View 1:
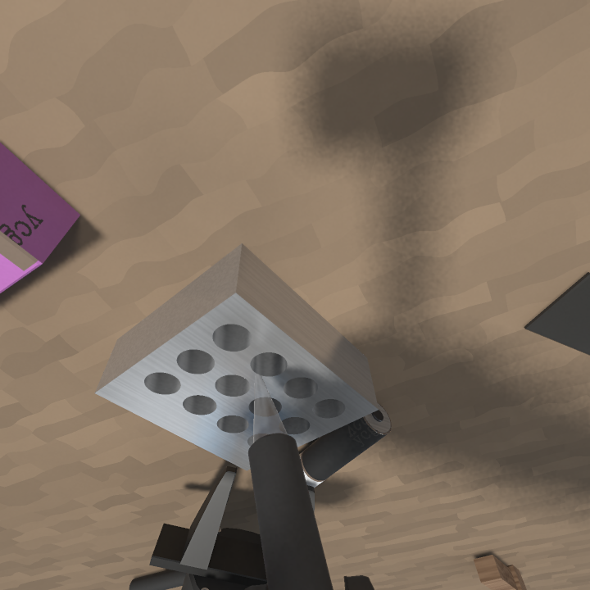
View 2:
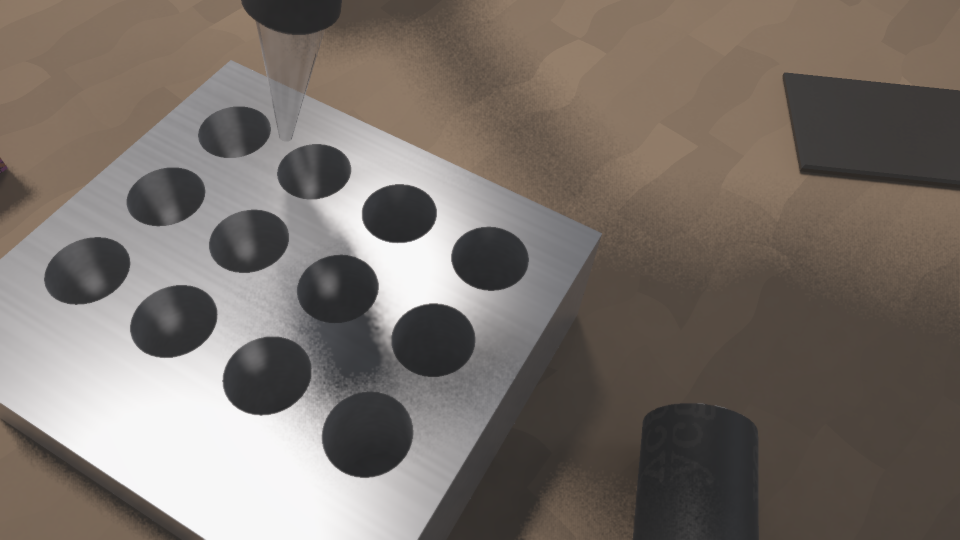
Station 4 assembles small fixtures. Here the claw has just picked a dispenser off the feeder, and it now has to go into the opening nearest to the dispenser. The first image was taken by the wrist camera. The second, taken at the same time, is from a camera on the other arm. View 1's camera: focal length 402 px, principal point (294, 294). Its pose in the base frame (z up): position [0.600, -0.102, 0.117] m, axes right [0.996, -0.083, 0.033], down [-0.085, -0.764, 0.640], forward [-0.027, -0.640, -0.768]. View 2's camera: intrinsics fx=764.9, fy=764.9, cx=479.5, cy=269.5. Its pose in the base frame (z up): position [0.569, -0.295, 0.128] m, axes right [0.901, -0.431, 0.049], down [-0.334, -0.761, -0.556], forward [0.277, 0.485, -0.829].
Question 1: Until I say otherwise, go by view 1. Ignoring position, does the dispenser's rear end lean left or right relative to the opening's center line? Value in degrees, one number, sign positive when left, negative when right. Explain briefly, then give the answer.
Leading end at (257, 376)
50 mm back along its center line: (292, 546)
If it were straight, that would be at (249, 551)
The difference has a component of 42.2 px right
At about 4.41 px/mm, that's 42.2 / 4.41 = 9.6 mm
Its rear end leans asin(9.6 / 50) = 11° that way, so its leading end points left
Final answer: -11
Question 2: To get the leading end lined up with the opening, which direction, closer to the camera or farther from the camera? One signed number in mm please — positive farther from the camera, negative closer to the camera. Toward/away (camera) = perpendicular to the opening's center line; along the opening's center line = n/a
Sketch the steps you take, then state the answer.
View 1: leading end at (257, 376), opening at (268, 364)
View 2: leading end at (285, 137), opening at (314, 171)
Let g be the gap along the axis, d the offset away from view 1's camera, and s the offset to the right in view 1
s ≈ -3.4 mm
In view 1 it looks 3.6 mm out along the axis: 0.76 g + 0.65 d + 0.01 s = 3.6
In view 2 it looks 6.2 mm out along the axis: 0.67 g - 0.74 d + 0.02 s = 6.2
Solving: g = 6.8 mm, d = -2.3 mm
Final answer: 2.3
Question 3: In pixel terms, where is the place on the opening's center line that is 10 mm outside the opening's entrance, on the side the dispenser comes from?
(268, 389)
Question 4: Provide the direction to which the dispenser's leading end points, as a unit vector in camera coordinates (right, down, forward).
[-0.22, -0.63, 0.75]
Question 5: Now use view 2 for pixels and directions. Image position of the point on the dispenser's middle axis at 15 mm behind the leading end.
(289, 63)
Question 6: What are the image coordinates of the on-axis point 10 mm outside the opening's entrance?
(306, 129)
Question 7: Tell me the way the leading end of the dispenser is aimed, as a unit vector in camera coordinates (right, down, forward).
[-0.23, 0.59, 0.77]
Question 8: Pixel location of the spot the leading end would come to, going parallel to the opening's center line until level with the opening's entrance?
(292, 164)
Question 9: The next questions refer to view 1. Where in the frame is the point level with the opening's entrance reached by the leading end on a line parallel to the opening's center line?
(258, 359)
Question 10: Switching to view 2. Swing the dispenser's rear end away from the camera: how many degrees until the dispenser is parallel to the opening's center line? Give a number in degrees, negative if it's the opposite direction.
-1
